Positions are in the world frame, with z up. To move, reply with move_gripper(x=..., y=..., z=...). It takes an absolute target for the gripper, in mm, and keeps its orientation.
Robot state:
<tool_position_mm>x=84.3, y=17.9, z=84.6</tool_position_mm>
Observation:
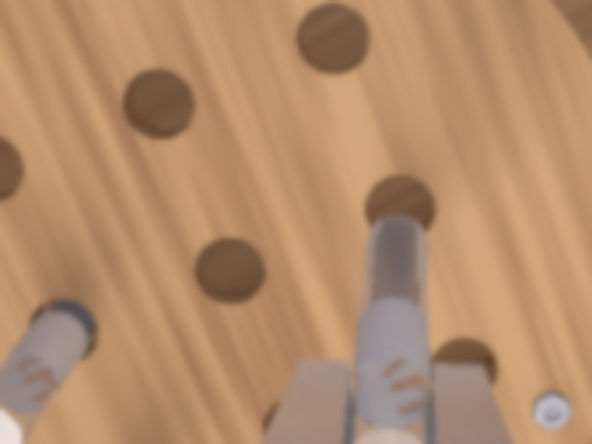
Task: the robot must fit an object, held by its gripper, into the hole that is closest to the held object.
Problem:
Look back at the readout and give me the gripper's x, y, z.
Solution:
x=84.3, y=17.9, z=84.6
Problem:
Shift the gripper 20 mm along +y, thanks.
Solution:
move_gripper(x=84.3, y=37.9, z=84.6)
